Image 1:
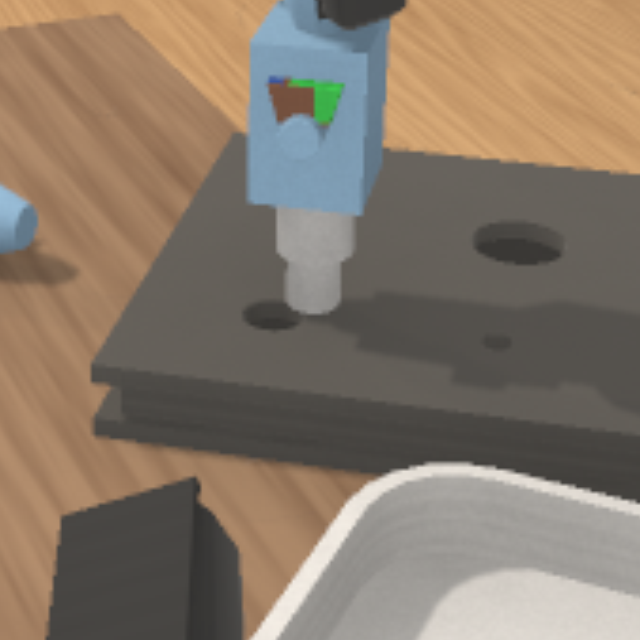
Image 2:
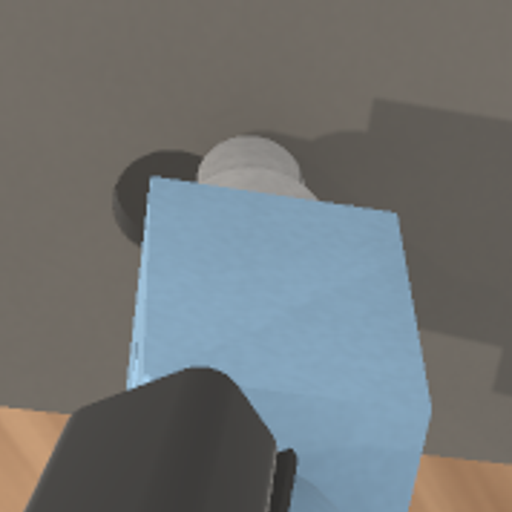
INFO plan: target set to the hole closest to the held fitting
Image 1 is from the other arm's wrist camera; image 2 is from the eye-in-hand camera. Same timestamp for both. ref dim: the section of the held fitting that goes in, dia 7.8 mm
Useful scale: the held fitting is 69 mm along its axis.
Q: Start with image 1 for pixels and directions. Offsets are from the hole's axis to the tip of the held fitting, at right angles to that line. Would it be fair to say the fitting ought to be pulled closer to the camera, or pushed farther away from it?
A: pulled
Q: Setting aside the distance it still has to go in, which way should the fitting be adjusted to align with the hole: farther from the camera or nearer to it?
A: Nearer
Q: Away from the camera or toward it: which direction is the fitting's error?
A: Away from the camera.
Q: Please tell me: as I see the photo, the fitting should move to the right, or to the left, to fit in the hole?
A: To the left
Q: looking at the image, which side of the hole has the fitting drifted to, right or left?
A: right
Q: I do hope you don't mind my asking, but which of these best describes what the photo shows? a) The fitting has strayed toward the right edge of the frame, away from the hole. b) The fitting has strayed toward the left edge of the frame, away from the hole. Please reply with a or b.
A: a
